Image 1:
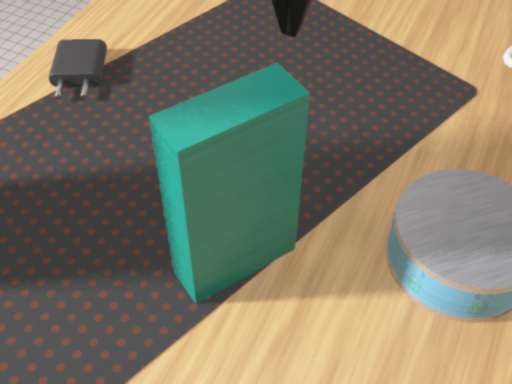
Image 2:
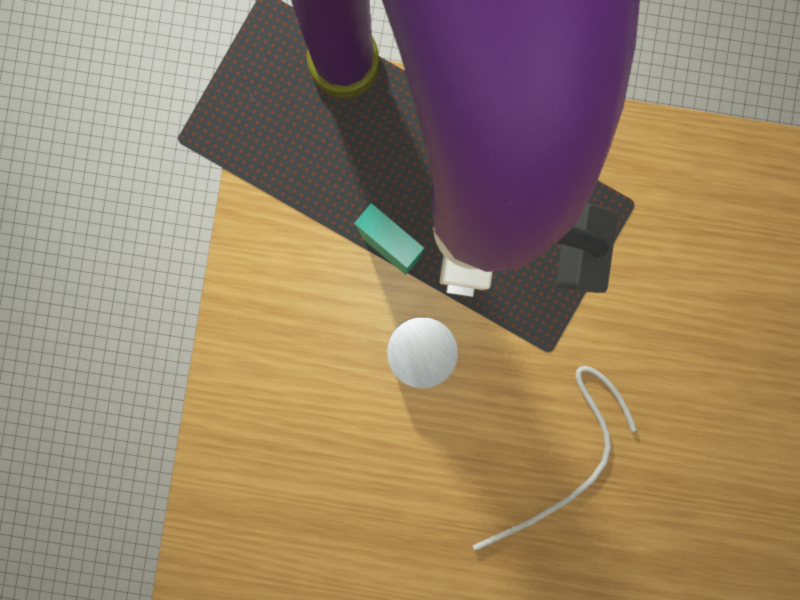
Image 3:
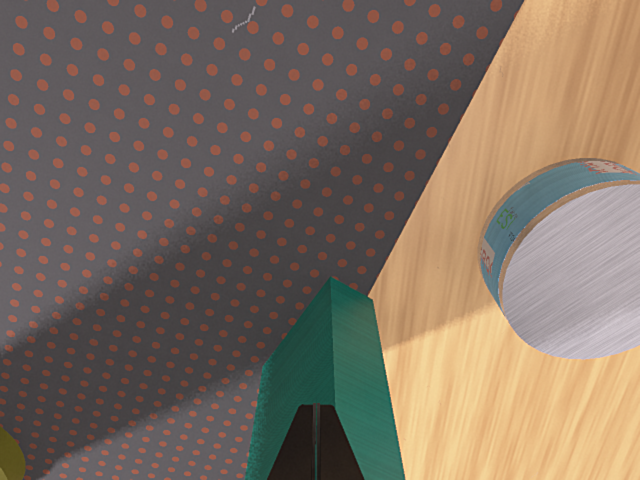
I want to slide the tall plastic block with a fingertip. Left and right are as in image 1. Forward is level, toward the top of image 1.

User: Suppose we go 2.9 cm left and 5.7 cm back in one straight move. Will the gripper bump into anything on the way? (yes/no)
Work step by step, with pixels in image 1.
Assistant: Path of the gripper's tip: (290, 33) to (232, 105)
Height above the table: 11.8 cm to 11.8 cm
After 3.4 cm, a finger hits the tall plastic block at (268, 67).
Answer: yes
